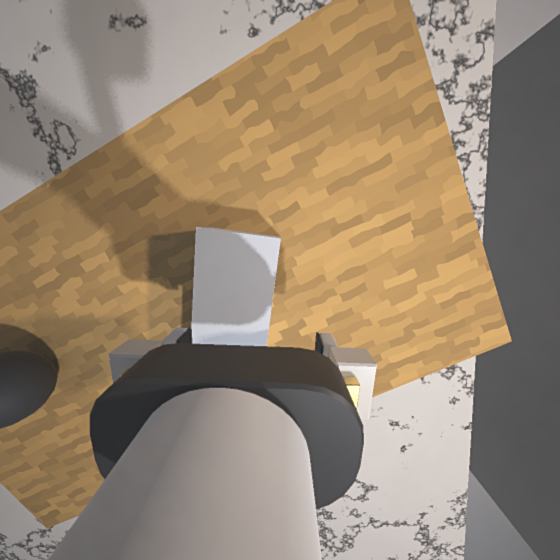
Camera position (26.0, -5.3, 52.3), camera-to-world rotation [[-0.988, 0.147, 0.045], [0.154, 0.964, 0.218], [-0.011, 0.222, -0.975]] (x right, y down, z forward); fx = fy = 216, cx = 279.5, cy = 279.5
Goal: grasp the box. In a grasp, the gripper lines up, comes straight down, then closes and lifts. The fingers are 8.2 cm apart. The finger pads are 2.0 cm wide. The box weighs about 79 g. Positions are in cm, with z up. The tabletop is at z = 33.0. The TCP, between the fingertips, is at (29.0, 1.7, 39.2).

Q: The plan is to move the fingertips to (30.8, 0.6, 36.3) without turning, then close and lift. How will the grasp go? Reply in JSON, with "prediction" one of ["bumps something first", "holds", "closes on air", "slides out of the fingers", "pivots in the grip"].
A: {"prediction": "holds"}

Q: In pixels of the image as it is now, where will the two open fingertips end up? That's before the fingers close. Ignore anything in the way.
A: (182, 313) and (285, 316)

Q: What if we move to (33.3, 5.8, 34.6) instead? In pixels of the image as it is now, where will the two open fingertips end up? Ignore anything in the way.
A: (178, 362) and (267, 366)
